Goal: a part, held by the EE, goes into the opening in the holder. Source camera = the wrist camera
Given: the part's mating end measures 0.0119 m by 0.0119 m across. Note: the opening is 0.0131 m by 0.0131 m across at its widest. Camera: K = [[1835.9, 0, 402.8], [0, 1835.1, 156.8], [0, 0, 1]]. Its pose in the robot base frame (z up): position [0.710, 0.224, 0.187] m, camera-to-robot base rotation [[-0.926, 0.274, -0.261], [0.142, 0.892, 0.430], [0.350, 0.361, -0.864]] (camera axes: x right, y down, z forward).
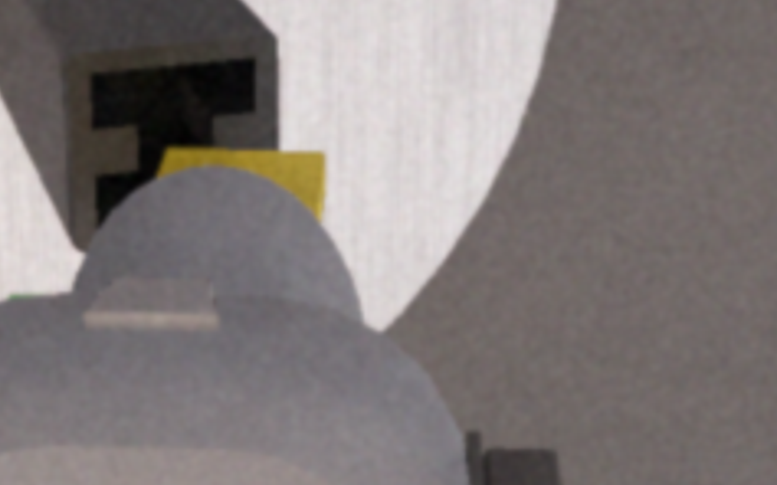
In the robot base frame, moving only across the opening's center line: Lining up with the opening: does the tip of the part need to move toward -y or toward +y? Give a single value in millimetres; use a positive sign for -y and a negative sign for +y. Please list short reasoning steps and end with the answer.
Move to the right ≈ -3.7 mm, along [-0.99, 0.15, 0.00]
Move toward the bottom of the picture ≈ -4.1 mm, along [0.15, 0.99, 0.00]
y: -3.7 × 0.15 + -4.1 × 0.99 = -4.6 mm
Answer: 4.6
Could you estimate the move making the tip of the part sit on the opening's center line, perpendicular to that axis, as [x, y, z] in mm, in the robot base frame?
[3.0, -4.6, 0.0]
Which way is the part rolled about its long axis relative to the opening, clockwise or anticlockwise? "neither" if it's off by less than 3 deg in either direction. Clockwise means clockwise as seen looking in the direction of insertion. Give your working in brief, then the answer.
Across its tip, its midline runs from [174, 218] to [322, 221]
Matched to the opening, that would run from [174, 218] to [322, 221]
So it's rolled about 0°
Answer: neither
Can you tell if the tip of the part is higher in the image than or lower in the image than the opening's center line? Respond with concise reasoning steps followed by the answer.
Tip at [248, 220], opening at [175, 143]
Gap along the axis ≈ 7.3 mm
Pushed straight in, it lands at [223, 184]
Its miss has a component of 47.5 px toward the bottom of the picture
Scale that way ≈ 11.61 px/mm
Offset = 47.5 / 11.61 = 4.1 mm
Answer: Lower
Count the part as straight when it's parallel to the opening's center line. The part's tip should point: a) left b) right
a
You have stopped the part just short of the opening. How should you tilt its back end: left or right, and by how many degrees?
Right, 21°
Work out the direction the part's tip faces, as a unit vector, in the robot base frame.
[-0.35, 0.09, -0.93]
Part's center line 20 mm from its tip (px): [222, 335]
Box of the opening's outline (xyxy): [90, 58, 256, 227]
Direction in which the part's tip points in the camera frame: [0.01, -0.35, 0.94]
